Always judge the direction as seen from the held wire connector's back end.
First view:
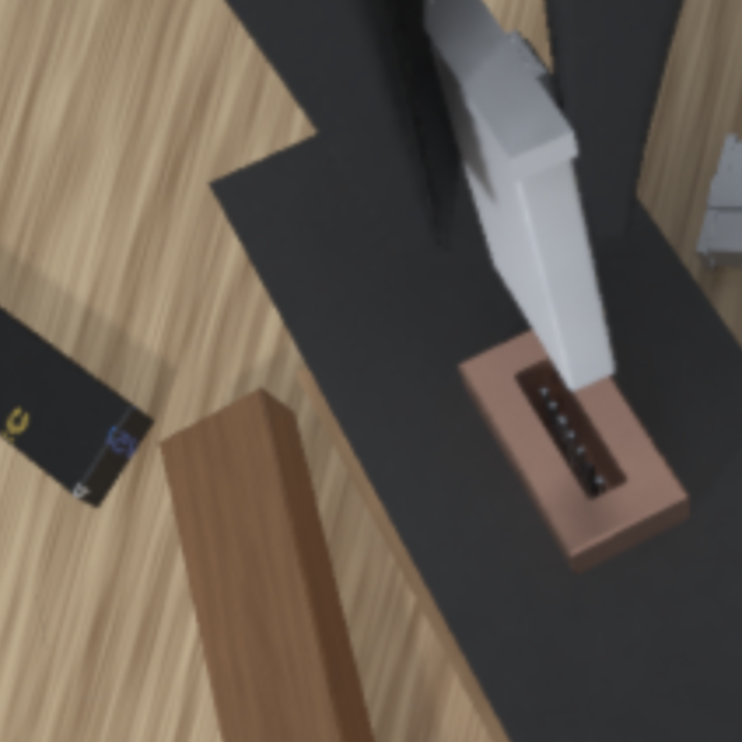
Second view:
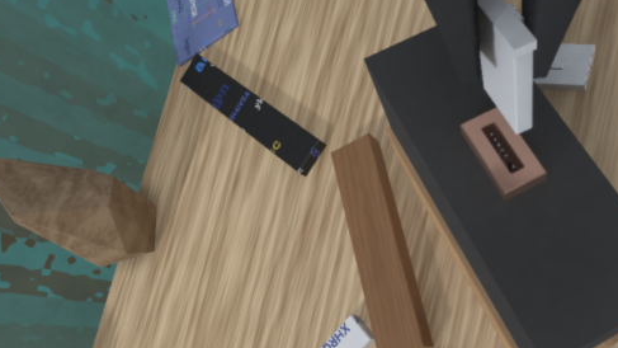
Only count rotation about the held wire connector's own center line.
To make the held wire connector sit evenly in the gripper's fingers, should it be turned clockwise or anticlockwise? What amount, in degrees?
Clockwise, 23.3°
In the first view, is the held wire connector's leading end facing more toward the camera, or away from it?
Away
